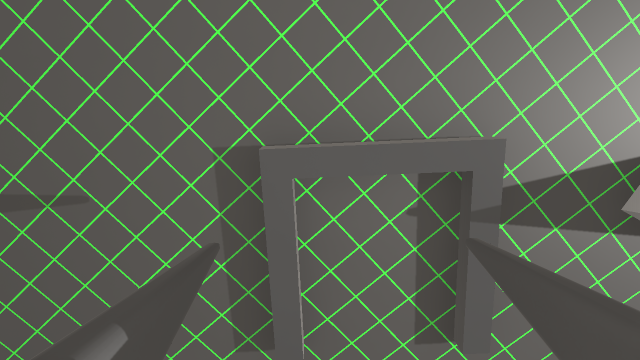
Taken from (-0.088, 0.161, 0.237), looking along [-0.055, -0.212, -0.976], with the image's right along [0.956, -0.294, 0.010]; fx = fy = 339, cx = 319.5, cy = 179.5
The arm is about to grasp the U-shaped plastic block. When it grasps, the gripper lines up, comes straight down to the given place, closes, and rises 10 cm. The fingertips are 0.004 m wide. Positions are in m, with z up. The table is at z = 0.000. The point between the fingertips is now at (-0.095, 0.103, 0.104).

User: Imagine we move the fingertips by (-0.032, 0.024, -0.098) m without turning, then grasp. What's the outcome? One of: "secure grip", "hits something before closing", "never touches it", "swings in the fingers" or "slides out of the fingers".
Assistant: hits something before closing
